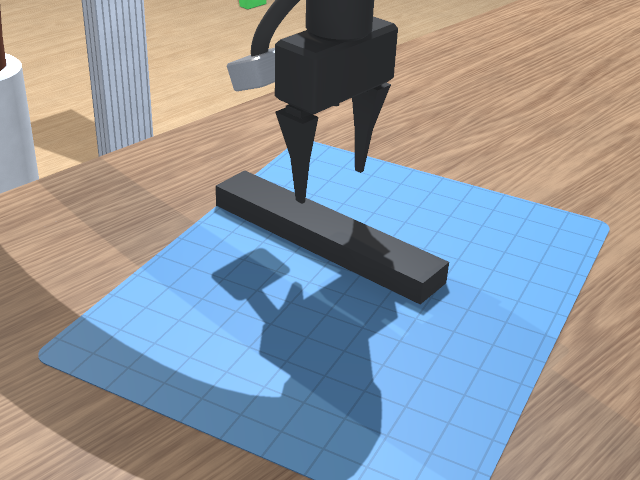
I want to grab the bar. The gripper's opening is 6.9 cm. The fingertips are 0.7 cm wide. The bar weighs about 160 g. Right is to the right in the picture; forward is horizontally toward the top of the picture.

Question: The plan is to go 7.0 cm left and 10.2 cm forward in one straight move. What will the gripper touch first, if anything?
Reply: Nothing
